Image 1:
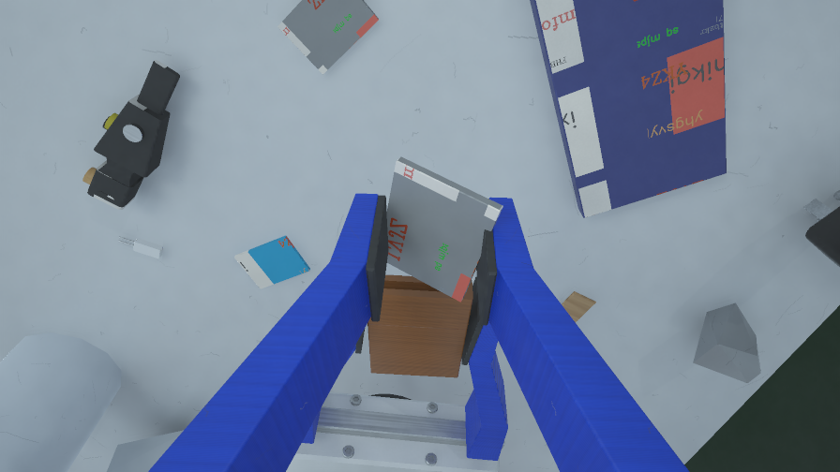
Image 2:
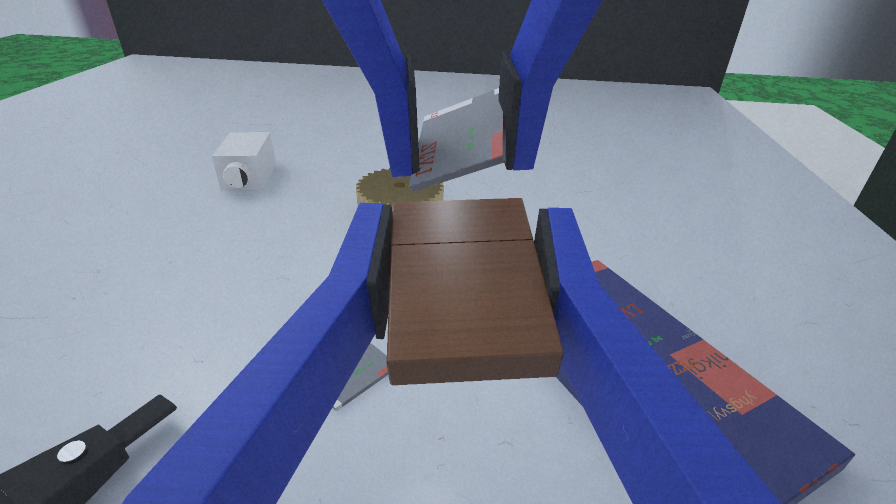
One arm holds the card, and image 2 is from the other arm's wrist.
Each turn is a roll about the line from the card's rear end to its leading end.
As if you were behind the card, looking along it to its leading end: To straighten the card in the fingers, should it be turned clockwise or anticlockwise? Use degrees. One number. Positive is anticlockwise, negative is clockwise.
25
